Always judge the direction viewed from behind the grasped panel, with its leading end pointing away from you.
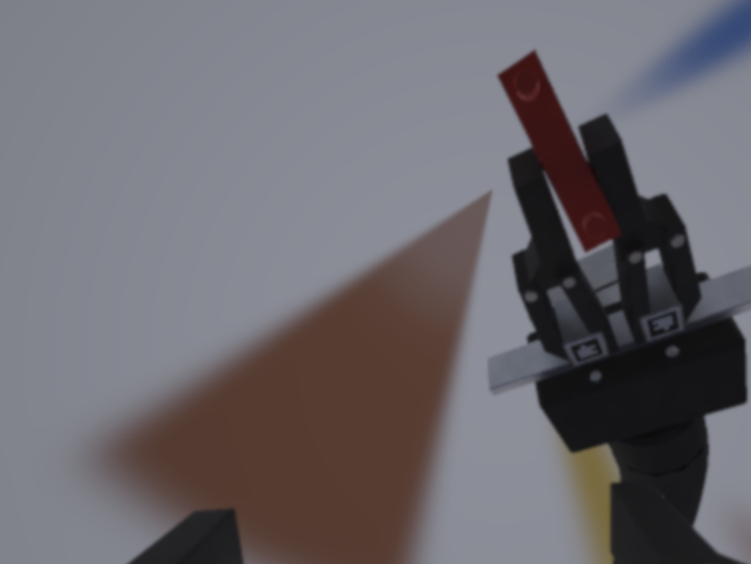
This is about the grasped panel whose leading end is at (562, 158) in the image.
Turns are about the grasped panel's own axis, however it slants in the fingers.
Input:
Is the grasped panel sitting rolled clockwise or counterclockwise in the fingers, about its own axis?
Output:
Clockwise

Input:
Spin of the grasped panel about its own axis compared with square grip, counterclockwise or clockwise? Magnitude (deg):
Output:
7 deg clockwise
